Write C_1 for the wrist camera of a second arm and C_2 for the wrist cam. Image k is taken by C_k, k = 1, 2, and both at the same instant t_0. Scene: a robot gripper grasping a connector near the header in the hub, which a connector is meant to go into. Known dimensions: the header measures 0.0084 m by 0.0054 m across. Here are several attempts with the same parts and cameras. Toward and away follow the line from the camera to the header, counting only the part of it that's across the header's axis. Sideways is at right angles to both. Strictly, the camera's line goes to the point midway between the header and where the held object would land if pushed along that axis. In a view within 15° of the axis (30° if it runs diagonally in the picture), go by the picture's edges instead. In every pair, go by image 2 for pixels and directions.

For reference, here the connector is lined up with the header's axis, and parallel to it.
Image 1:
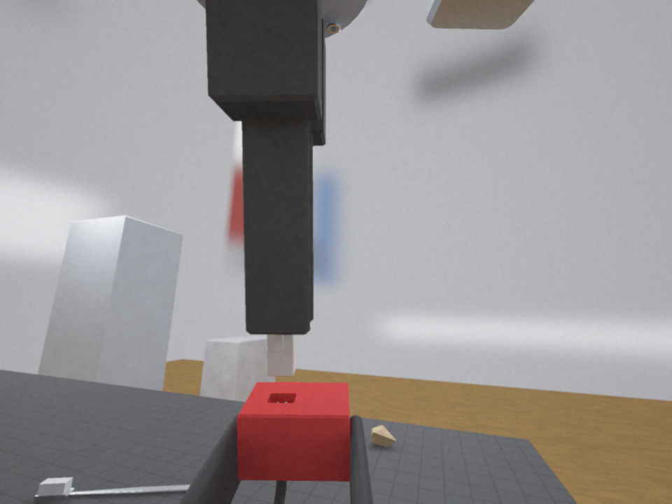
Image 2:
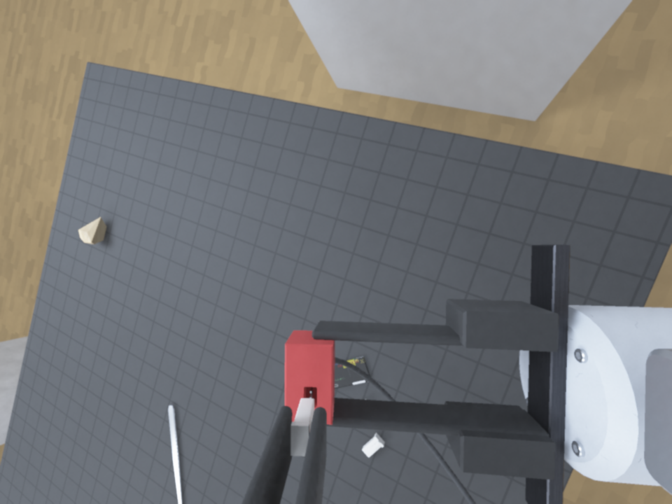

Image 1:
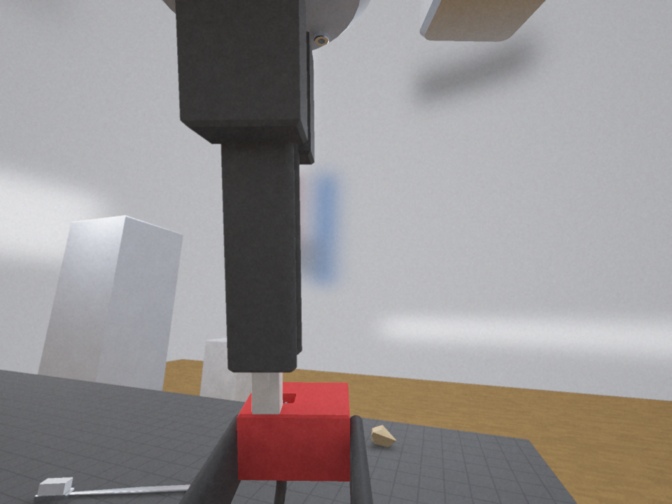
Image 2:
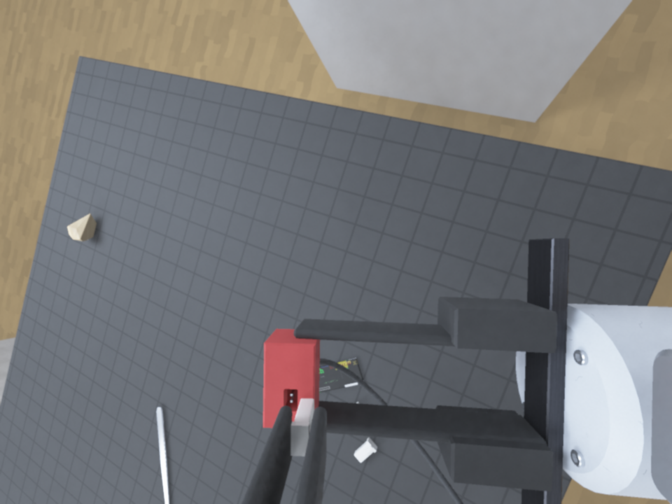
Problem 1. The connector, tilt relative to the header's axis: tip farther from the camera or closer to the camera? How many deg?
0°
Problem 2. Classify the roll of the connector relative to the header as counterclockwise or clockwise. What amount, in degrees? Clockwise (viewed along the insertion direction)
0°
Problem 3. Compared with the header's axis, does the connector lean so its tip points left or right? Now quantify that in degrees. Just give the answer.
0°
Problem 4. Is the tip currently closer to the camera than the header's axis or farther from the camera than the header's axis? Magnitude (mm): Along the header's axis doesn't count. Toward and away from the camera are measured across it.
Farther, 1 mm
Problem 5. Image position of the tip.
x=307, y=408
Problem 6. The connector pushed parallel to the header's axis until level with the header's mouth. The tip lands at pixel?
x=307, y=408
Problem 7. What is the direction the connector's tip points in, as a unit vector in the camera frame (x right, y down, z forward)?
[0.04, -0.01, 1.00]

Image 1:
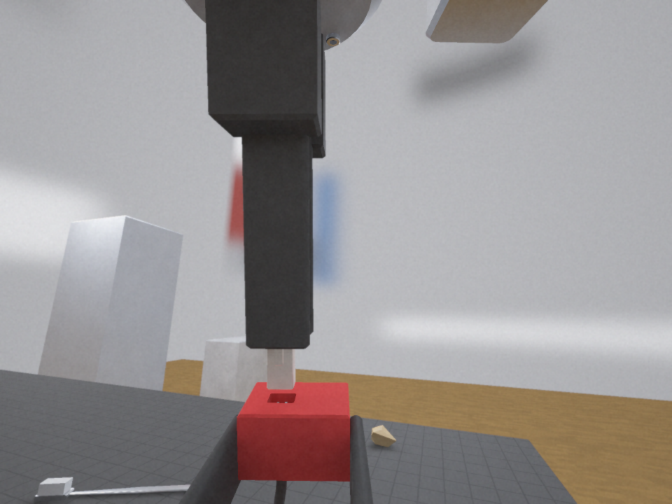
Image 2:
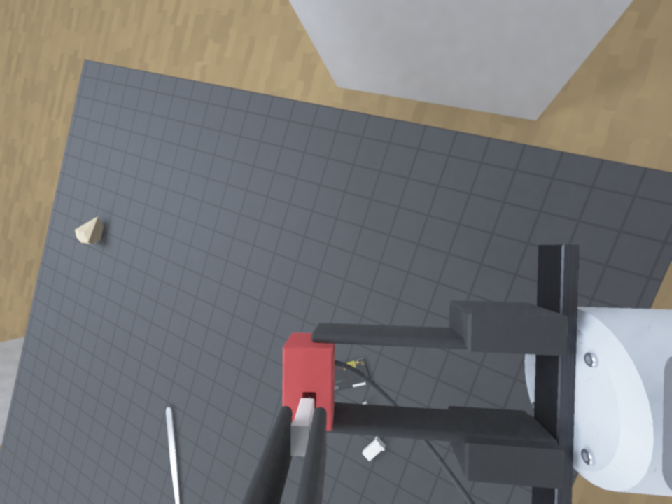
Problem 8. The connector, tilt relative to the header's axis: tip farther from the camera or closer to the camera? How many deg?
0°
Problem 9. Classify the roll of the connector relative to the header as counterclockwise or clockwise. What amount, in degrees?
0°
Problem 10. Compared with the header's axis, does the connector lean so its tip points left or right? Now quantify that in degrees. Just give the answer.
0°
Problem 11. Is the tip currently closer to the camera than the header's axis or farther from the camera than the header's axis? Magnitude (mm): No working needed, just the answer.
0 mm
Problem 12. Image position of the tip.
x=307, y=408
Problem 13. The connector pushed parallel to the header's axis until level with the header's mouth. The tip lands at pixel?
x=308, y=402
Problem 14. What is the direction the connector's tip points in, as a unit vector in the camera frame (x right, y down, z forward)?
[0.04, -0.02, 1.00]

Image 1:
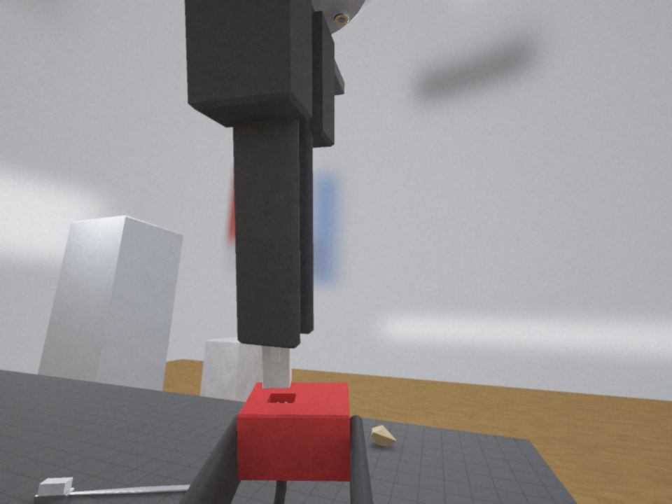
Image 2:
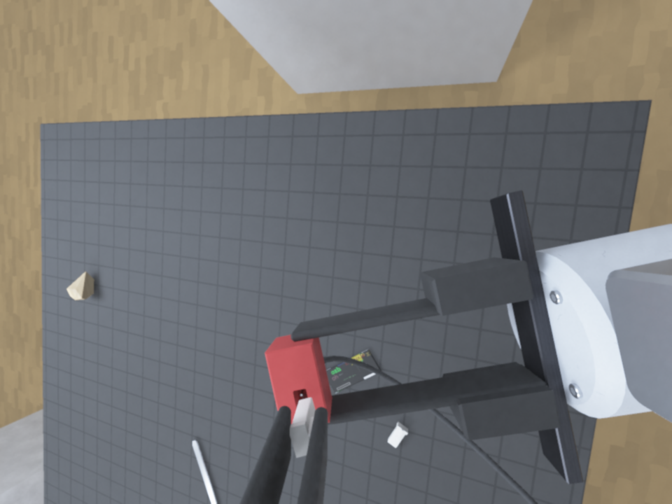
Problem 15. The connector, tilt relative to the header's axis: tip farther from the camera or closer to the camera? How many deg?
0°
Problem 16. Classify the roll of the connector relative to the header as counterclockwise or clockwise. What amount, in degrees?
Counterclockwise, 4°
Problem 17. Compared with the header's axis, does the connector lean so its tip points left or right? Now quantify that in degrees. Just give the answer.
0°
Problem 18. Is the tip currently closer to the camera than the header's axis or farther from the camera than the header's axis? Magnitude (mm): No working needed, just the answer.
Closer, 1 mm
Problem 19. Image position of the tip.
x=308, y=408
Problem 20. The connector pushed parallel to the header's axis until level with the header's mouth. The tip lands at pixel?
x=310, y=399
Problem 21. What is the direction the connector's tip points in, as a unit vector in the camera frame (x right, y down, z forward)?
[0.04, -0.02, 1.00]

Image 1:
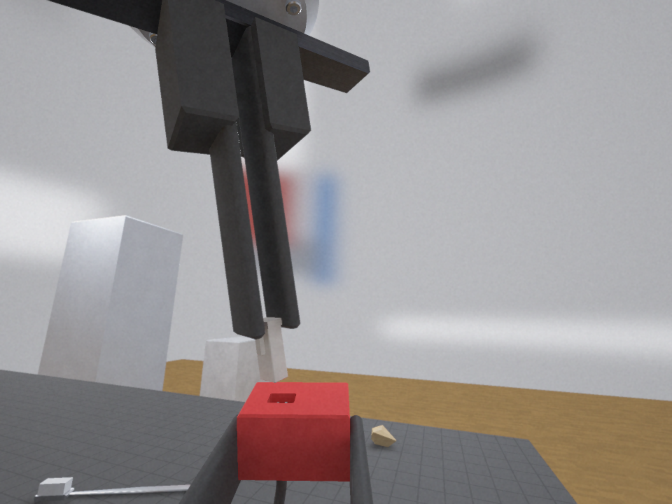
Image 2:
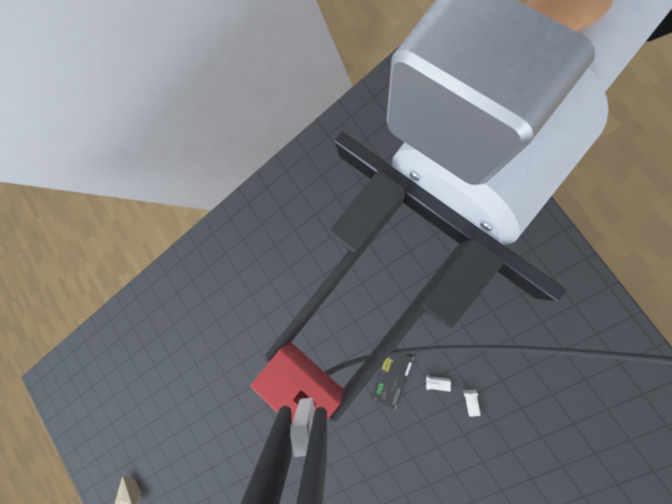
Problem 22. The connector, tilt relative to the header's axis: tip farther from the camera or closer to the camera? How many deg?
Closer, 8°
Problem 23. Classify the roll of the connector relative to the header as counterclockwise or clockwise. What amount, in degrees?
Clockwise, 41°
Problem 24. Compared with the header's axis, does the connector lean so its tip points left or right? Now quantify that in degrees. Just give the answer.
Left, 7°
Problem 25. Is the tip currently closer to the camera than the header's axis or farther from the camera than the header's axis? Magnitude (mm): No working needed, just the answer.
Closer, 1 mm
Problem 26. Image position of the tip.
x=308, y=408
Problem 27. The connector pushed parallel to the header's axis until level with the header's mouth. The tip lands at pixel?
x=311, y=401
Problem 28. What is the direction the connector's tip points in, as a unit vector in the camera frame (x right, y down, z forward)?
[0.04, -0.02, 1.00]
